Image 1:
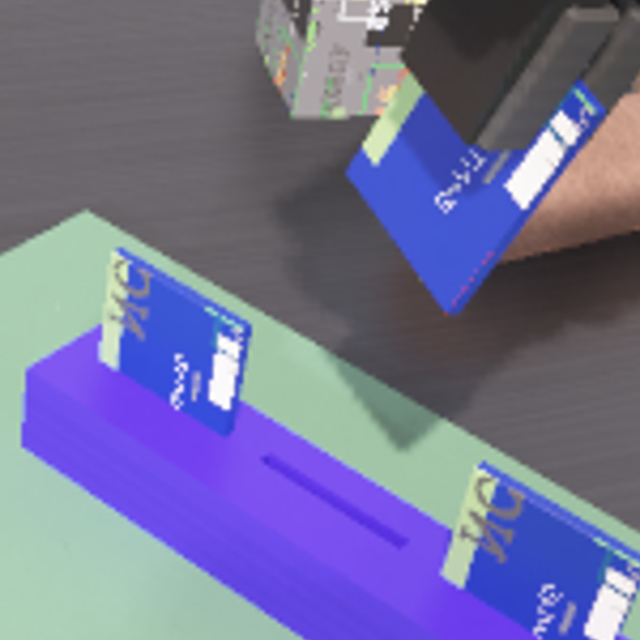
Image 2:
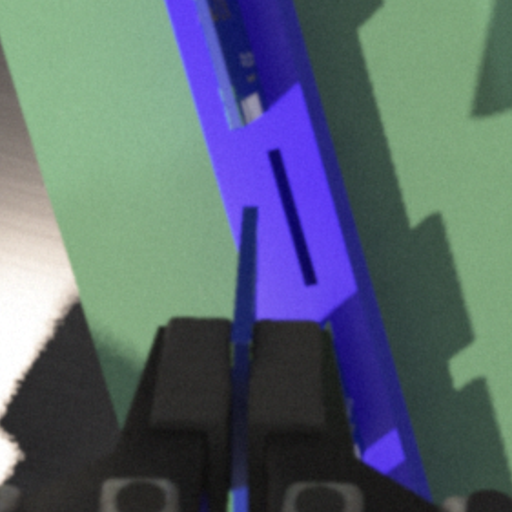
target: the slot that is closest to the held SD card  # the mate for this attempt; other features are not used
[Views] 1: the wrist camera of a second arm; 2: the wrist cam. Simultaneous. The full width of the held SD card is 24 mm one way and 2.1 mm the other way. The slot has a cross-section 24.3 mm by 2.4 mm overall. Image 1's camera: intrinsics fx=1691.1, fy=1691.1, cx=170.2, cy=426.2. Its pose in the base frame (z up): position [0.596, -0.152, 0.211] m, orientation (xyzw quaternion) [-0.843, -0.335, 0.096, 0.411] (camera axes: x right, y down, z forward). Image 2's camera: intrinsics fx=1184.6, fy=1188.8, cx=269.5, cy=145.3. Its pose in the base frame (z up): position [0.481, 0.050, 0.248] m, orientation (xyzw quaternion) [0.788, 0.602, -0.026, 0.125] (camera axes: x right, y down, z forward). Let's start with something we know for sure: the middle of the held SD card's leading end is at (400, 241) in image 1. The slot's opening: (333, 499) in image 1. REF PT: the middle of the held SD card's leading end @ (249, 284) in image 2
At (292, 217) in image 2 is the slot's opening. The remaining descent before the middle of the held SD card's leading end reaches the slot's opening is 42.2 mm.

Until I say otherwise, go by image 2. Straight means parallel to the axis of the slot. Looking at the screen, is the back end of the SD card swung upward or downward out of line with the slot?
downward
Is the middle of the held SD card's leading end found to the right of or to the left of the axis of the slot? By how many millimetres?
right, 1.5 mm
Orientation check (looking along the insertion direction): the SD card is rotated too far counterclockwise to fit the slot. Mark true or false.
False
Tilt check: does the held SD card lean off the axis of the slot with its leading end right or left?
left
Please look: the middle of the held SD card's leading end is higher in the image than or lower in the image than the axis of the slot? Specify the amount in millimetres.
higher, 0.6 mm
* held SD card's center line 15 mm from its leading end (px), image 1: (461, 151)
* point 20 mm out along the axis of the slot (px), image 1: (360, 387)
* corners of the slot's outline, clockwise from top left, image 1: (259, 460), (269, 452), (410, 541), (400, 549)
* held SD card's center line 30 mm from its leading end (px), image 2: (240, 423)
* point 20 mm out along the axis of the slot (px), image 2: (270, 247)
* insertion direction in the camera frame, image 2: [0.19, -0.17, 0.97]
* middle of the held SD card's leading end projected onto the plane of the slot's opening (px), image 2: (301, 214)
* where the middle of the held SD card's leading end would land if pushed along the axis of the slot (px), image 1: (339, 494)
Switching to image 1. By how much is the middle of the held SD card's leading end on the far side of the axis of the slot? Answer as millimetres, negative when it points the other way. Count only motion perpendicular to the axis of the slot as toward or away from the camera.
1.5
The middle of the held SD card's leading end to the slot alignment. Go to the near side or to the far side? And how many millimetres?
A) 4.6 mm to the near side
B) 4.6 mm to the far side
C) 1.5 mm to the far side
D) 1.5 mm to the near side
D
